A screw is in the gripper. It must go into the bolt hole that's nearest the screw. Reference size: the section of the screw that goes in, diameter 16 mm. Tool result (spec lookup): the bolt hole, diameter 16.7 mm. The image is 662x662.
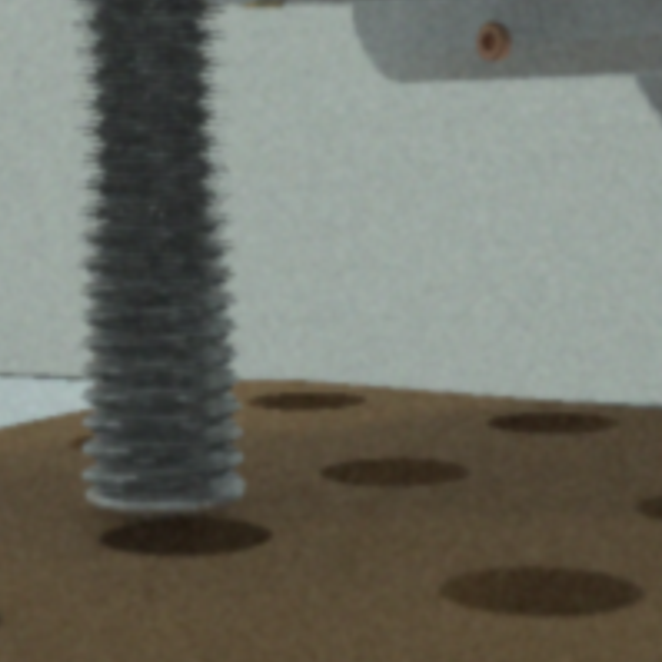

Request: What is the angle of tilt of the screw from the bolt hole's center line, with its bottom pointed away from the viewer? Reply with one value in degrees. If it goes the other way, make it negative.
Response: 0

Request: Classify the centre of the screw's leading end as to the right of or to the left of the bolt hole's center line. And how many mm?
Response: Left, 2.0 mm

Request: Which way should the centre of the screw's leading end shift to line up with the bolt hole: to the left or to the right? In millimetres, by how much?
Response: Right, 2.0 mm

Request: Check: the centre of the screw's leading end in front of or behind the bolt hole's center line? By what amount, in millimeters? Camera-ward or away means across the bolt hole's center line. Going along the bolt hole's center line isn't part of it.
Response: Behind, 5.4 mm

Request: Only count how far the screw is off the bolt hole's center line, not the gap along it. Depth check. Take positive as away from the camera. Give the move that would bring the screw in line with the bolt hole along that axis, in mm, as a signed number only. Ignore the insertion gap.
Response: -5.4

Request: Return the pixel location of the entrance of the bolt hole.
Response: [185, 536]

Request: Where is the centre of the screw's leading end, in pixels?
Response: [164, 500]

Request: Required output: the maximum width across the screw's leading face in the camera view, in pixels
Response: 147 px

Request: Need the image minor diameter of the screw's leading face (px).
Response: 30 px

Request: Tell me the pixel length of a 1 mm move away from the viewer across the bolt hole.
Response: 2.3

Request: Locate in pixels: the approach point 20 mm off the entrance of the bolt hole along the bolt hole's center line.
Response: [178, 327]

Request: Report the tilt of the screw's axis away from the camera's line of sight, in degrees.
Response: 78°

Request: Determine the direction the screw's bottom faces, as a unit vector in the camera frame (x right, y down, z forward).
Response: [0.03, 1.00, 0.01]

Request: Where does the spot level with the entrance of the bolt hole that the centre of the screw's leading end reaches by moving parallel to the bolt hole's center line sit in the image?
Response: [165, 524]

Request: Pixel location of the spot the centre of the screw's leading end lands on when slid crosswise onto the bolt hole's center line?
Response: [184, 511]
